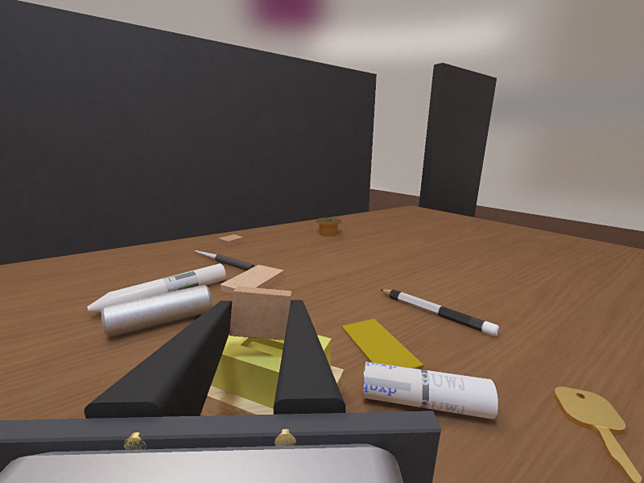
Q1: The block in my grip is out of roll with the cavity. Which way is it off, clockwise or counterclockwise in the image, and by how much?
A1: Counterclockwise, by 24.4°.
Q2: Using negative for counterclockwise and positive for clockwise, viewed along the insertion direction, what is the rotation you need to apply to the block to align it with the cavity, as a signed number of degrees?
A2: +24.4°
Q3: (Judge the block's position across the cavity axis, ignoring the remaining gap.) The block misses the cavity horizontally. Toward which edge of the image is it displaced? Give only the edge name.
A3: left
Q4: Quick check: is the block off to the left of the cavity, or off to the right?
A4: It's off to the left.
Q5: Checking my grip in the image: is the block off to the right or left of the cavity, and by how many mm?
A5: Left, 4 mm
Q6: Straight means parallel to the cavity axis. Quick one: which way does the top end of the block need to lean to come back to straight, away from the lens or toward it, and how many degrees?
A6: Toward the lens, 11.3°
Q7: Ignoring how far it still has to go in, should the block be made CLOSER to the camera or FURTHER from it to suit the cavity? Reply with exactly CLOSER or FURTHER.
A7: FURTHER
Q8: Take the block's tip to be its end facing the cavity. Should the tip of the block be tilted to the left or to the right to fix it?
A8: The tip should be tilted to the right.
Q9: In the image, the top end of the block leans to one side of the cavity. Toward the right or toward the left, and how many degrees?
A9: Toward the right, 7.8°
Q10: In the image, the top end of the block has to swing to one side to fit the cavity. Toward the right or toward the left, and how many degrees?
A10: Toward the left, 7.8°
